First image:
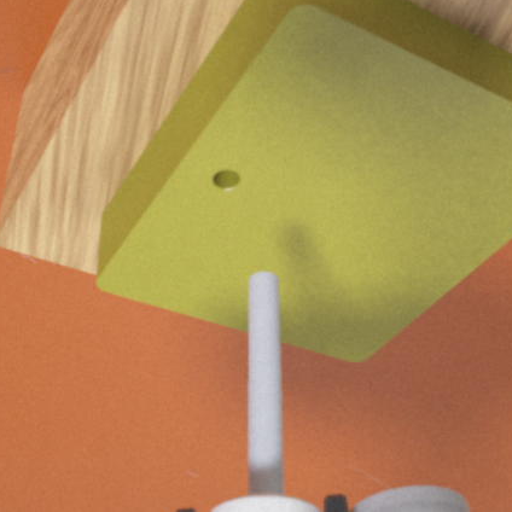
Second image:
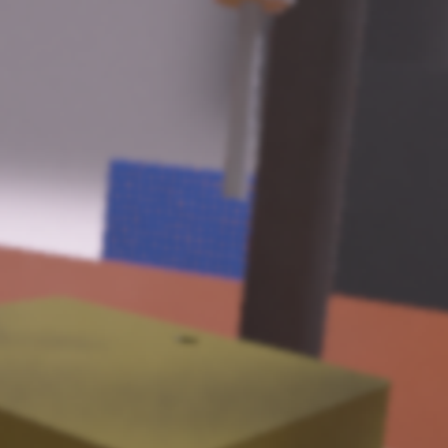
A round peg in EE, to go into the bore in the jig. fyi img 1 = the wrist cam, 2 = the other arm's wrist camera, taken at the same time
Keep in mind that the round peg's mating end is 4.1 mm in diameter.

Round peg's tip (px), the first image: (263, 281)
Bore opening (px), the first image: (226, 180)
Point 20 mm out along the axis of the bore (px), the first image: (233, 277)
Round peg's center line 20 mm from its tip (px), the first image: (265, 415)
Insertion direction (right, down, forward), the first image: [-0.06, -0.71, 0.70]
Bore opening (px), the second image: (185, 339)
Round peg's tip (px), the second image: (233, 198)
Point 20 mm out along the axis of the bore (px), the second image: (197, 223)
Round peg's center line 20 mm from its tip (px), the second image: (244, 76)
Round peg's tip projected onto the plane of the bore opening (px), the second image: (217, 348)
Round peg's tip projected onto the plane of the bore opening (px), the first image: (251, 154)
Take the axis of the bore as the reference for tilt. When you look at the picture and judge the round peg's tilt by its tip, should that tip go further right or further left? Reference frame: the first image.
The tip should go further left.
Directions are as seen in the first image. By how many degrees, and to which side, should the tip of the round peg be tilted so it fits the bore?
4° to the left
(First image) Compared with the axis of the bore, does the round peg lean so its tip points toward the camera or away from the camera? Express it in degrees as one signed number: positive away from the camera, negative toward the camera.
-1
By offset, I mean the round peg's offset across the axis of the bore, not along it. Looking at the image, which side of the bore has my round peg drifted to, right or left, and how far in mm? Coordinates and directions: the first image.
Right, 4 mm
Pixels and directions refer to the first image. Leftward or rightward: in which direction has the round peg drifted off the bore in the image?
Rightward
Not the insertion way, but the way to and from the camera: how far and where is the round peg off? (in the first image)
5 mm too close to the camera
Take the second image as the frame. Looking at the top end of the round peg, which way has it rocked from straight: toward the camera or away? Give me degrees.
Away from the camera, 4°
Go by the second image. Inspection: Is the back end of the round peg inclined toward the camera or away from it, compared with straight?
The back end is inclined 4° away from the camera.
